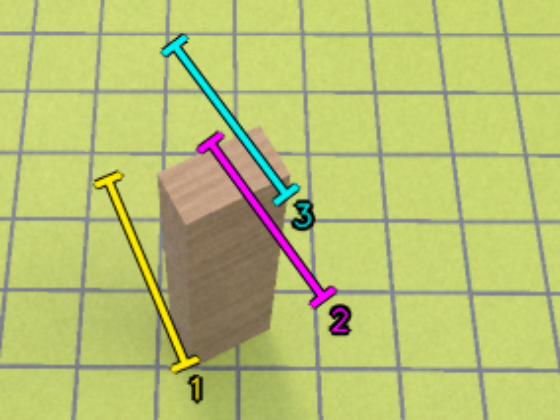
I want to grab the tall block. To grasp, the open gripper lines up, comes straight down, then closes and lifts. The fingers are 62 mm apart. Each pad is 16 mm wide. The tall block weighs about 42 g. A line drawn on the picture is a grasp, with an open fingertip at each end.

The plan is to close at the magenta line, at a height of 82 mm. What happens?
It's held firmly, and lifts cleanly.
